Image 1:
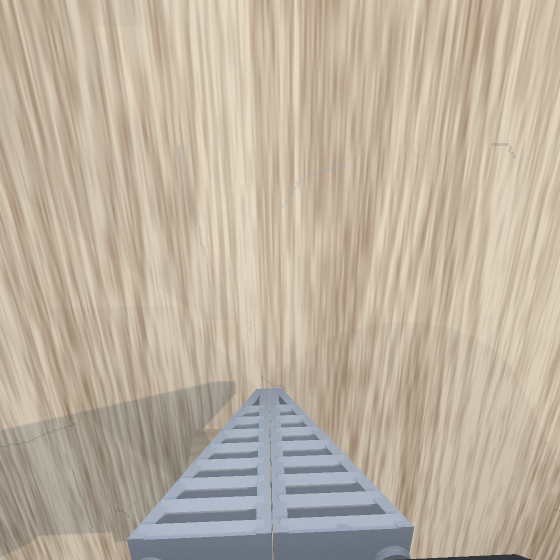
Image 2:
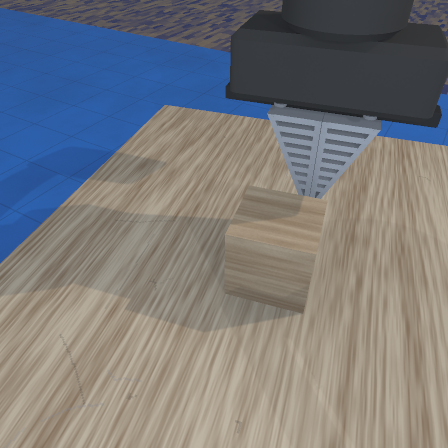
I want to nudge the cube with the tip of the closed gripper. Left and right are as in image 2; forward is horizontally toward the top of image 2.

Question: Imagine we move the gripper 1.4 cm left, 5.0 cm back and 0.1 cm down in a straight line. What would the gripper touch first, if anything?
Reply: The cube
